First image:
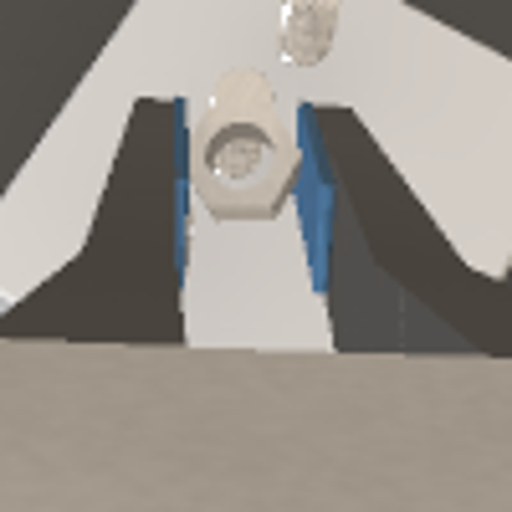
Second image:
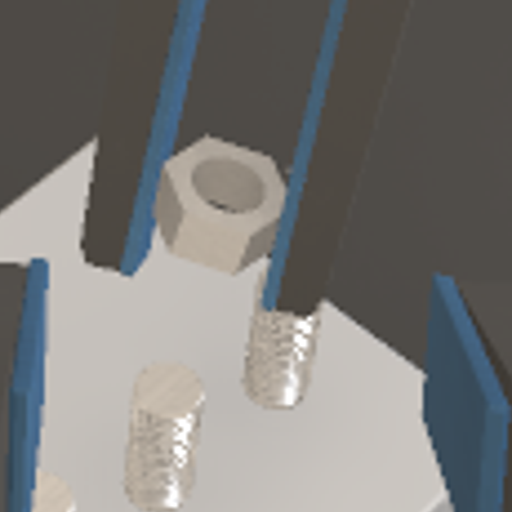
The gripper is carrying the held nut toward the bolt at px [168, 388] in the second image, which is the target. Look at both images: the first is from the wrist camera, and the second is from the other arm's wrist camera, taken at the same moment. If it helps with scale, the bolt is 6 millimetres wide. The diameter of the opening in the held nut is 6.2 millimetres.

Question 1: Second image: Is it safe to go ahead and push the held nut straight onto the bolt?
Not yet. Tilt the held nut's top 11° left and 7° towards the camera, pivoting on its lower end. Move the held nut 2 mm left and 11 mm towards the camera. Then guide it straight on.
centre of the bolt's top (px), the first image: (244, 94)
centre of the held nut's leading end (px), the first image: (245, 170)
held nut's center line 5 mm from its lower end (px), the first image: (240, 155)
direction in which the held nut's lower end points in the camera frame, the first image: [0.16, 0.27, 0.95]
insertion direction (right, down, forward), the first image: [-0.01, 0.40, 0.92]
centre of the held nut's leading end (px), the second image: (211, 228)
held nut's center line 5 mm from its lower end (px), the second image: (228, 185)
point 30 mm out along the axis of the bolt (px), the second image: (196, 149)
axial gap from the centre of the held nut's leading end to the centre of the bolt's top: 7 mm
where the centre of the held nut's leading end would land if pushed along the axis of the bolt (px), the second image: (204, 283)
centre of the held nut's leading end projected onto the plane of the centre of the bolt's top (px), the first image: (239, 201)
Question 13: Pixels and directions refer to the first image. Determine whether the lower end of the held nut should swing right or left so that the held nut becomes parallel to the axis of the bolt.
left
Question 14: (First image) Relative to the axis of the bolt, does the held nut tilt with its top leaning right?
no
